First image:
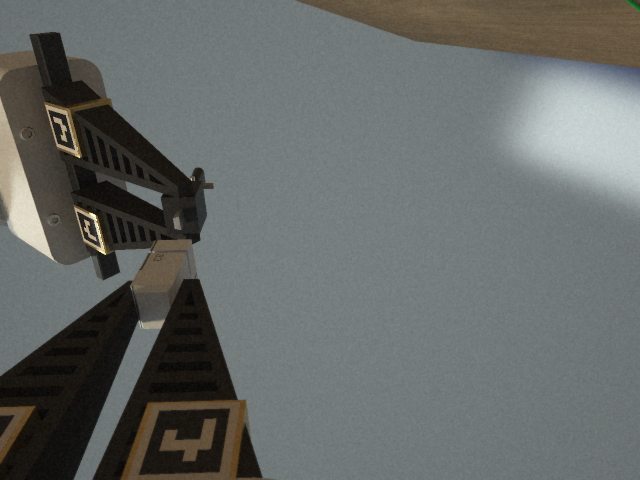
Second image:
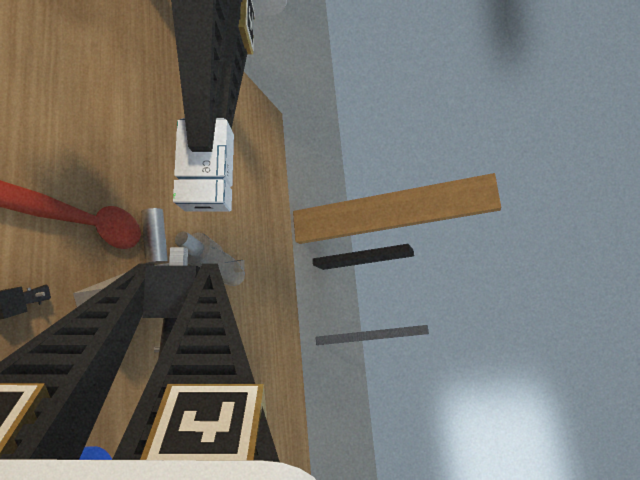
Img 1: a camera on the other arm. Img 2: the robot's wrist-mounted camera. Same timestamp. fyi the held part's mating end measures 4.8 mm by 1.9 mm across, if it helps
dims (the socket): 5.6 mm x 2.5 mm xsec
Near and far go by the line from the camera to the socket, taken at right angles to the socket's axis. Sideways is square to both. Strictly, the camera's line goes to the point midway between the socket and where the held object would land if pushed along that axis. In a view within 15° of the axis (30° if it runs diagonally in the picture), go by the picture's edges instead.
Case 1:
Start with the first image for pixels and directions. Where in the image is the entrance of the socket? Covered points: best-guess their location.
[177, 259]

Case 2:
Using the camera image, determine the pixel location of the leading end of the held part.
[176, 223]

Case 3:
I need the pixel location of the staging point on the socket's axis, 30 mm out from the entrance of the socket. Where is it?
[197, 213]

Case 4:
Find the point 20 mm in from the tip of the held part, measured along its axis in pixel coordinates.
[190, 196]

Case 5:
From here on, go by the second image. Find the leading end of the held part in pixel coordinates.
[178, 247]

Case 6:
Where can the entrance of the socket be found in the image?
[203, 207]

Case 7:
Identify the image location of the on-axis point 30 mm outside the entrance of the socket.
[198, 320]

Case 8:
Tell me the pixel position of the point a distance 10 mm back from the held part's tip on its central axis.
[176, 285]

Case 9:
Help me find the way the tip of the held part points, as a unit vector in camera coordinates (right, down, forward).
[0.00, -0.99, 0.16]

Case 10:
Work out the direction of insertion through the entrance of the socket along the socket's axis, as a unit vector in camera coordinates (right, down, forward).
[0.00, -0.99, 0.16]

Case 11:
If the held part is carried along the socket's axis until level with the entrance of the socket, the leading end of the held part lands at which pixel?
[180, 206]

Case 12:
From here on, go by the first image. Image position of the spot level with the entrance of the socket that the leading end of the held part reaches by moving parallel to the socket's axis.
[167, 242]

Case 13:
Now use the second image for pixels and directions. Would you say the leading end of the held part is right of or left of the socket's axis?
Left

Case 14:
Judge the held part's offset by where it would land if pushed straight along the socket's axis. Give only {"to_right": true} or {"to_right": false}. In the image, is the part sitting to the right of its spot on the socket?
{"to_right": false}
